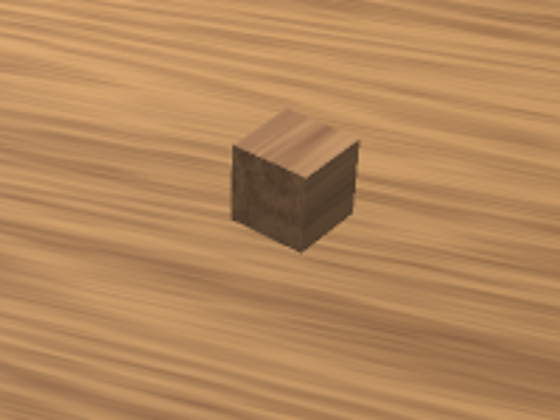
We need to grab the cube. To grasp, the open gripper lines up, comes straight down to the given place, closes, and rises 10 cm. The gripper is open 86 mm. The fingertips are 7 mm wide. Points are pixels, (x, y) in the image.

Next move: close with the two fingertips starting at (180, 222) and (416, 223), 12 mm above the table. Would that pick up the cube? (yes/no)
no
